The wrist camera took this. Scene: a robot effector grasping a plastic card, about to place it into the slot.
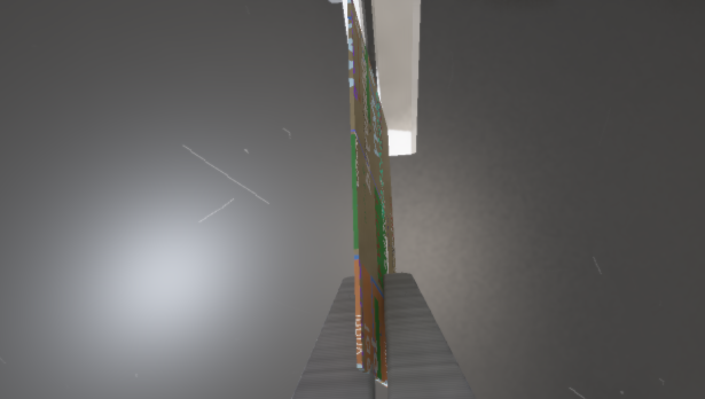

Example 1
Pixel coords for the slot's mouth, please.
(372, 74)

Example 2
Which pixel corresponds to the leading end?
(371, 73)

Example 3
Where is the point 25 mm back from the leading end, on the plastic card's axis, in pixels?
(374, 150)

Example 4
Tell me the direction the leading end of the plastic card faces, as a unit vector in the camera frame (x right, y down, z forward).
[-0.04, -0.95, 0.32]

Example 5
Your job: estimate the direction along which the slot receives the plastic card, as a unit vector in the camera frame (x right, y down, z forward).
[-0.05, -0.92, 0.38]

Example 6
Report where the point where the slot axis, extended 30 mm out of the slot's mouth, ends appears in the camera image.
(378, 162)

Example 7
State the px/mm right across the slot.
3.5

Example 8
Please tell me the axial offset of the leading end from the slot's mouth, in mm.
1.8

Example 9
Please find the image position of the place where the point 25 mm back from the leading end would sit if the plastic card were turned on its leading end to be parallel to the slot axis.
(375, 146)

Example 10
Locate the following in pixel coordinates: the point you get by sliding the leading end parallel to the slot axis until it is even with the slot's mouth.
(370, 68)

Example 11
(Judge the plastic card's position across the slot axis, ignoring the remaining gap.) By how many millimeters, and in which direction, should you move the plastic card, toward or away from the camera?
2.4 mm away from the camera

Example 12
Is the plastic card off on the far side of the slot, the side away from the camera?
No

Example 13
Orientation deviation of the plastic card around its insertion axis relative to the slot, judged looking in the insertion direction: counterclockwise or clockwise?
counterclockwise

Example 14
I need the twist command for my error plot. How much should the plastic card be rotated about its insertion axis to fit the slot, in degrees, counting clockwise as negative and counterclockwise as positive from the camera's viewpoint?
-7°

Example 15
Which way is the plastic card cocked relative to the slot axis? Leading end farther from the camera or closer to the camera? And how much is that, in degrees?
4° closer

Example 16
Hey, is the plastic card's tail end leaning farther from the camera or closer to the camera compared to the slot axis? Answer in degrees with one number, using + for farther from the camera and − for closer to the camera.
4

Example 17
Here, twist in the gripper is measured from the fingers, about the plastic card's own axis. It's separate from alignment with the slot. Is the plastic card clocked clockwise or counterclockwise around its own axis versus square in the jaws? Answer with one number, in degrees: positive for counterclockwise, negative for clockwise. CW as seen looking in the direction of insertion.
7

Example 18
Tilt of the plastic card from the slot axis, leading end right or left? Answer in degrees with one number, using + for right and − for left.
1
